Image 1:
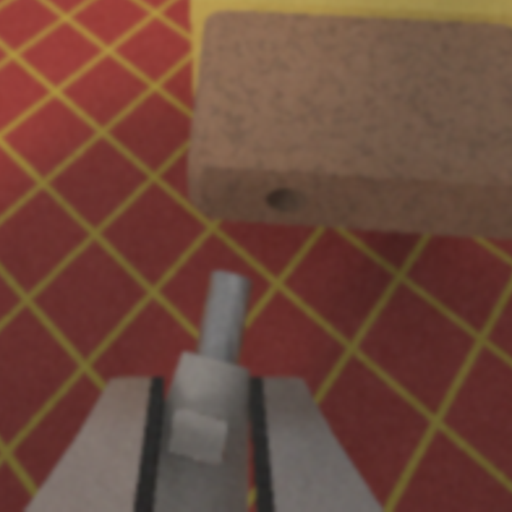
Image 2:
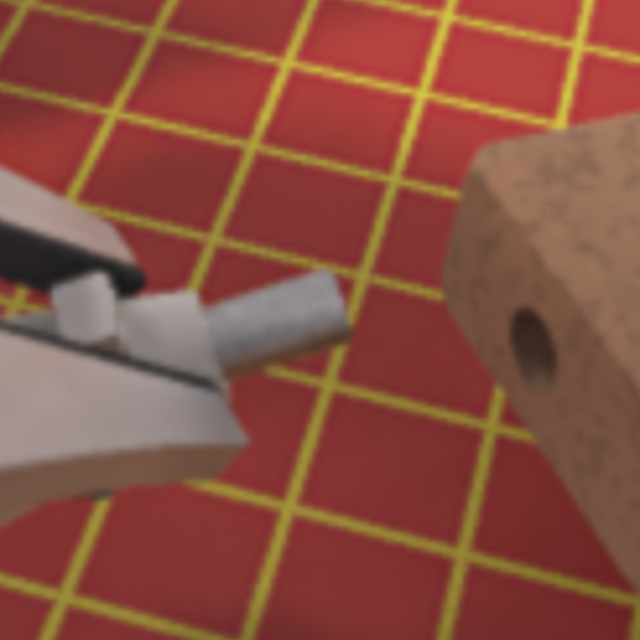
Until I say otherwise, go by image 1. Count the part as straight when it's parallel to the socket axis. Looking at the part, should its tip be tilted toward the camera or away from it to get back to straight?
away

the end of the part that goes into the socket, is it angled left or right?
right

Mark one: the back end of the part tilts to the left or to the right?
left

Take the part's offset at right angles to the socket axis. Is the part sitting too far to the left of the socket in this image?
Yes

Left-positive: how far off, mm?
7.8 mm

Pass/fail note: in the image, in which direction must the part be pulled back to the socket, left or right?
Right

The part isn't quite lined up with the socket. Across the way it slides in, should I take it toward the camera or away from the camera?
away

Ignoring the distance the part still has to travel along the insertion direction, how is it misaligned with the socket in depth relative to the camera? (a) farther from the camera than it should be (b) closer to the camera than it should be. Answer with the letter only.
b
